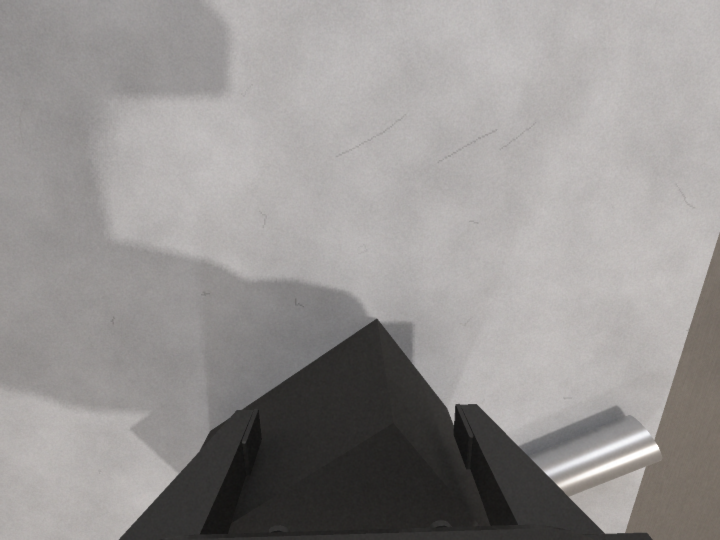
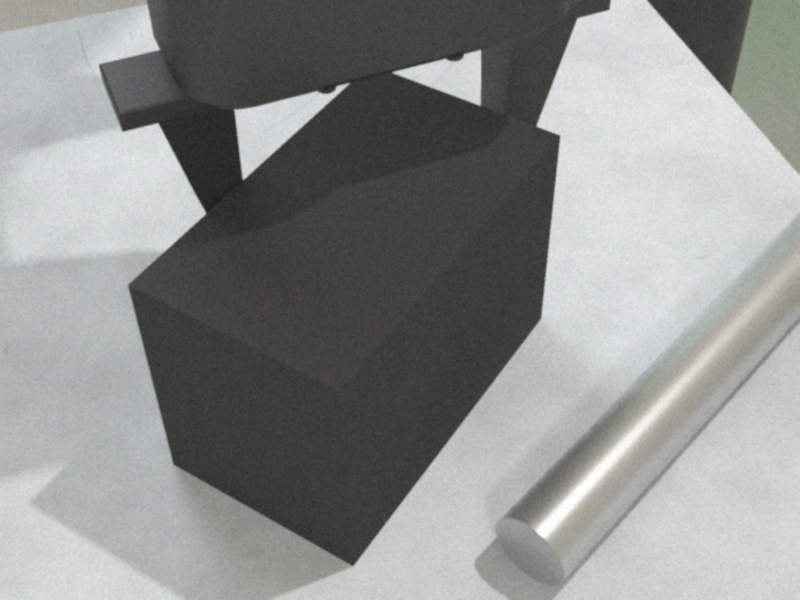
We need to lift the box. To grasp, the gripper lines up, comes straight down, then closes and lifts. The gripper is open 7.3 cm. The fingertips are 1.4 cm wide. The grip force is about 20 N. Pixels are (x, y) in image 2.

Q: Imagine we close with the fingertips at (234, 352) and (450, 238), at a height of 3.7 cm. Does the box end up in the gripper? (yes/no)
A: no
